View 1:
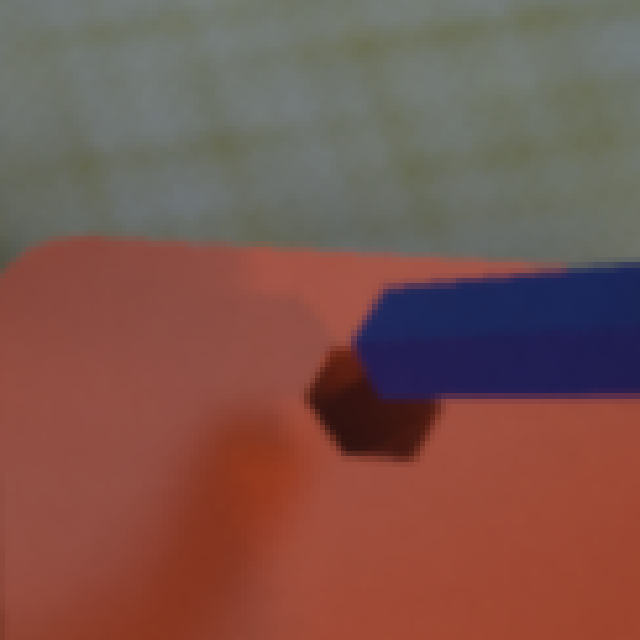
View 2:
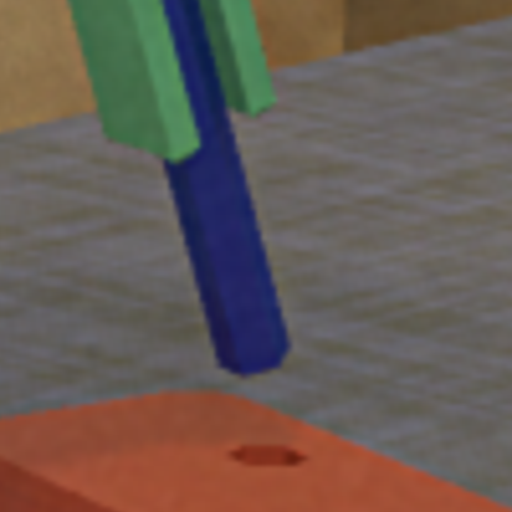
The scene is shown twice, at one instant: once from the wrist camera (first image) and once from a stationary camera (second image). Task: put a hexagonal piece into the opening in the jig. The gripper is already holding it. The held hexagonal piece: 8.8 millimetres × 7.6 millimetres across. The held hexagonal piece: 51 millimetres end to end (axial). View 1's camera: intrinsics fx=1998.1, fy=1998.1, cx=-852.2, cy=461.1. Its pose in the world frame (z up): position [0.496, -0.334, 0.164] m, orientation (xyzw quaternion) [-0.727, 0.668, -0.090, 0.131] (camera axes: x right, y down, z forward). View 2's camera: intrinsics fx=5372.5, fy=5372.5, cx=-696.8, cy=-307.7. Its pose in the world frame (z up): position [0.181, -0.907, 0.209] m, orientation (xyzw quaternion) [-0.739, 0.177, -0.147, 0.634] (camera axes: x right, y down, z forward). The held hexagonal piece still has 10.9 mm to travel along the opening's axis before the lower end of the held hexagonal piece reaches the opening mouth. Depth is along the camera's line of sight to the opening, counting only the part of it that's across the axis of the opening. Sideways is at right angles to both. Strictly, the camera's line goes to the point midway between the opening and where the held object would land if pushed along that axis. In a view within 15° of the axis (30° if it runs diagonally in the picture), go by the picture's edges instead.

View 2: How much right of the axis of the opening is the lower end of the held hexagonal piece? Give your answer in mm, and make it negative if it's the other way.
-1.6
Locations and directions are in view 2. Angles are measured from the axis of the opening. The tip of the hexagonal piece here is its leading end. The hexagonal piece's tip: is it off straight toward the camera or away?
Away, by 14°.
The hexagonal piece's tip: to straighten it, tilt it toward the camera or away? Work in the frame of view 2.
Toward, by 14°.
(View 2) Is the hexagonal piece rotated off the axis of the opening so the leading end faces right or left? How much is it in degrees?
14 degrees right
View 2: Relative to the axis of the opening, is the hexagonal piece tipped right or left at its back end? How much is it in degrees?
14 degrees left
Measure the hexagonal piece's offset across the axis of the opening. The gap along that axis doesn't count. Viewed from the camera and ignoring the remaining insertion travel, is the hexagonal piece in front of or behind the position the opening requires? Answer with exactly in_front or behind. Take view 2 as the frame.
behind
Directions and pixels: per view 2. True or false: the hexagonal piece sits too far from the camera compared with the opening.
True
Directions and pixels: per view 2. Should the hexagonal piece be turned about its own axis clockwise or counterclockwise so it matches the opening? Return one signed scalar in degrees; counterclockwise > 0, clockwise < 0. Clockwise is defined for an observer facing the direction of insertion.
-3
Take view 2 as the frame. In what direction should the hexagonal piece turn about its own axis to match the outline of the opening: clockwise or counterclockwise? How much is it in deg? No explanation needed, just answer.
3 degrees clockwise
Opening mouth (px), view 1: (373, 402)
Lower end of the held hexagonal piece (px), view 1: (413, 343)
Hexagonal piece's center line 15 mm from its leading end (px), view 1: (563, 335)
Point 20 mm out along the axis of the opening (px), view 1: (542, 296)
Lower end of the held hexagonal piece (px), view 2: (255, 359)
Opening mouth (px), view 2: (267, 455)
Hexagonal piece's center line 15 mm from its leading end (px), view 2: (225, 248)
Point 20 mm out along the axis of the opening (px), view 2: (270, 289)
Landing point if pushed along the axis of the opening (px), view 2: (253, 448)
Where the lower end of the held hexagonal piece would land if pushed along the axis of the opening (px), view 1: (331, 397)
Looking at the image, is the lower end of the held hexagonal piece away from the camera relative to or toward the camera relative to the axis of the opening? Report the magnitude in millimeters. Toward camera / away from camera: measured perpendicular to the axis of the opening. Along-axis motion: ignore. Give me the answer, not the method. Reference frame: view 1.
2.3 mm toward
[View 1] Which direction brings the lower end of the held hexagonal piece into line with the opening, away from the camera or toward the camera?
Away
